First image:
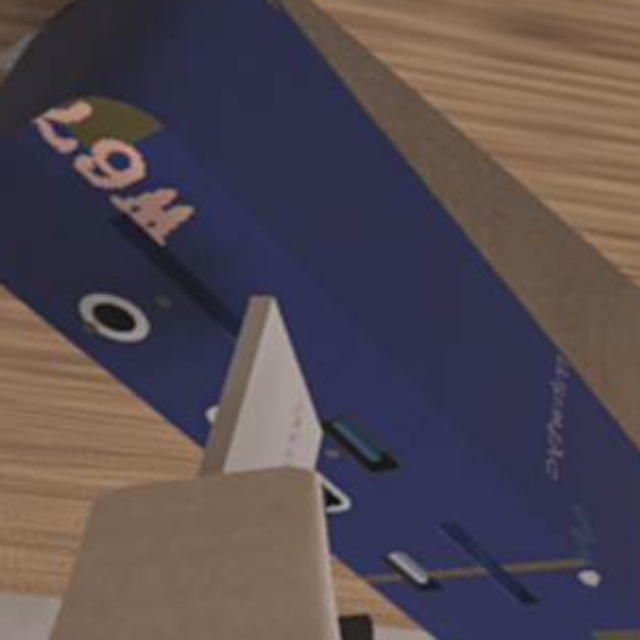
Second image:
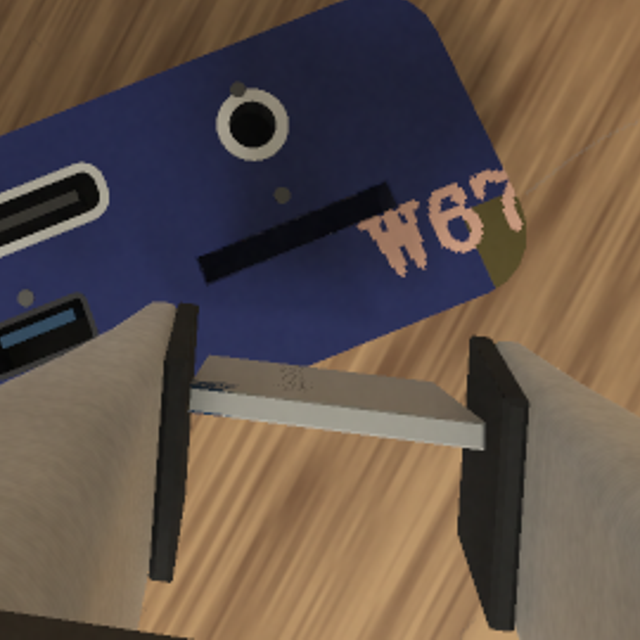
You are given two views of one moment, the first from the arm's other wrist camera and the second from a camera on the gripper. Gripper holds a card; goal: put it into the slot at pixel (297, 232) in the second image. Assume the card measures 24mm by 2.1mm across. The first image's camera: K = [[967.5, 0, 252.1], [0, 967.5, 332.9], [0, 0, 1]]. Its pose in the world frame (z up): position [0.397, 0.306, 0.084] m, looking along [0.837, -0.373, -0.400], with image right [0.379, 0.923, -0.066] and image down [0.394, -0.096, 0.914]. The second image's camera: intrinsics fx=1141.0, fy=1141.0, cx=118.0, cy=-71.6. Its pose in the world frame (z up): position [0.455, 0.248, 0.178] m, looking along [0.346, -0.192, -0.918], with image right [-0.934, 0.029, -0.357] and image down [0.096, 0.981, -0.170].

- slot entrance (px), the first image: (191, 288)
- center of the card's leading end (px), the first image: (290, 369)
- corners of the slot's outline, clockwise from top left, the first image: (106, 222), (125, 213), (269, 349), (250, 354)
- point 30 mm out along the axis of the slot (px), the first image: (99, 516)
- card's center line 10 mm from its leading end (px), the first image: (268, 454)
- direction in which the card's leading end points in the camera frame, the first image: [0.24, -0.80, 0.55]
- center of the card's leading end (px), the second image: (318, 378)
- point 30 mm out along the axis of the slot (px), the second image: (318, 220)
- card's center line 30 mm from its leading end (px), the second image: (332, 414)
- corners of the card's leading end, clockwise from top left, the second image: (209, 354), (432, 381), (431, 402), (207, 374)
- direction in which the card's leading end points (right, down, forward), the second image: [0.13, 0.27, 0.95]
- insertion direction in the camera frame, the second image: [0.08, 0.29, 0.95]
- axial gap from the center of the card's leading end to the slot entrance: 12 mm
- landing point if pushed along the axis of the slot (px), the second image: (309, 369)
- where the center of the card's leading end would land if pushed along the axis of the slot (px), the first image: (317, 281)
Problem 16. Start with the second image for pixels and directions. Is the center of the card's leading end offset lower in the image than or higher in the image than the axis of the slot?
lower
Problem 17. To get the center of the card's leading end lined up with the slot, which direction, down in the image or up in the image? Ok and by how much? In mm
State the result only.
up, 16 mm
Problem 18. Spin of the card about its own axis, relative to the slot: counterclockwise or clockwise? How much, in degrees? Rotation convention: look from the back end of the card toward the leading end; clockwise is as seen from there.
clockwise, 27°
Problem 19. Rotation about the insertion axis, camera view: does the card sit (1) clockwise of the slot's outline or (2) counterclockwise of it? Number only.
1
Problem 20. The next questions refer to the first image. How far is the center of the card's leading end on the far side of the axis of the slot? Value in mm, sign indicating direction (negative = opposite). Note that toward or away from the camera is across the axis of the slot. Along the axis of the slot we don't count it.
-9
